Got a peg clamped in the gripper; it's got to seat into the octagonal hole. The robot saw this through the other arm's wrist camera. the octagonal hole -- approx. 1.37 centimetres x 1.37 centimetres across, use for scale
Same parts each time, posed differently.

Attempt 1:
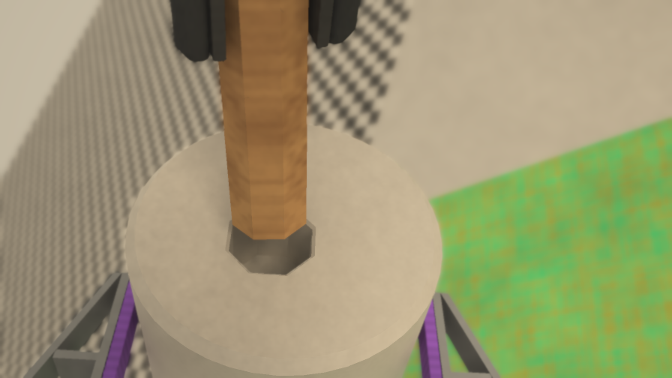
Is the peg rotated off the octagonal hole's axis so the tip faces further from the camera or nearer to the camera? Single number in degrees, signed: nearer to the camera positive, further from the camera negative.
7.4
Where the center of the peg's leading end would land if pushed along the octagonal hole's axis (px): [268, 231]

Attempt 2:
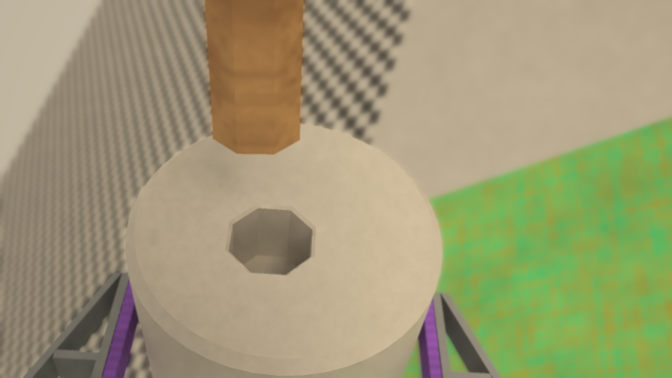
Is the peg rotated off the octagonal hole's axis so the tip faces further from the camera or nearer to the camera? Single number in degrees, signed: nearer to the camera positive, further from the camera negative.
10.0
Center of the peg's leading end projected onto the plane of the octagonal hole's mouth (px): [255, 237]

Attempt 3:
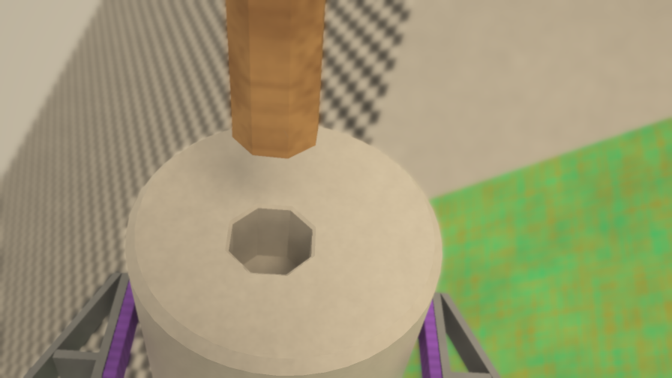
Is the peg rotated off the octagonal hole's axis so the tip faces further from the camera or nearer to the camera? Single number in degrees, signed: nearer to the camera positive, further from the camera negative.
5.0
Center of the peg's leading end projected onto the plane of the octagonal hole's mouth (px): [271, 229]

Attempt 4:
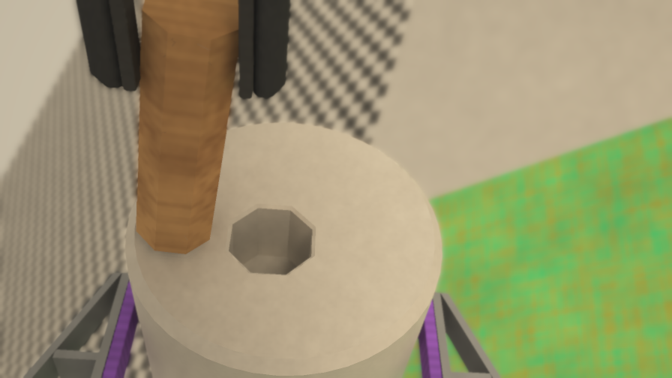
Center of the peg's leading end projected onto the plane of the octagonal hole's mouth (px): [175, 227]

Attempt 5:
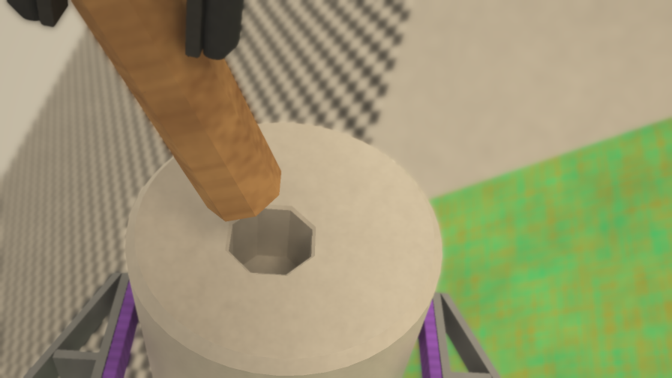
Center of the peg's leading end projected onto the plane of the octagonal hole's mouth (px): [244, 231]
